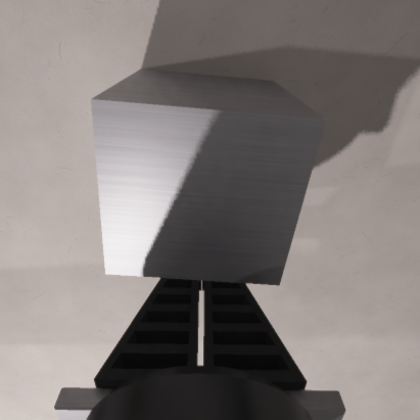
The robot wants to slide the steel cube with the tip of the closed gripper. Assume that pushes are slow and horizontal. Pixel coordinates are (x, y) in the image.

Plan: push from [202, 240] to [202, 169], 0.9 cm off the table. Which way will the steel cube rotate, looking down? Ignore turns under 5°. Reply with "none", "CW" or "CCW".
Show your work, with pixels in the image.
In the image, it goes mostly up.
The center of mass is at [201, 163]. Projected to the push's height, it's at [202, 143].
The push's line passes through the center of mass.
Pushing up, through the center of mass, slides it with almost no turn.
Answer: none
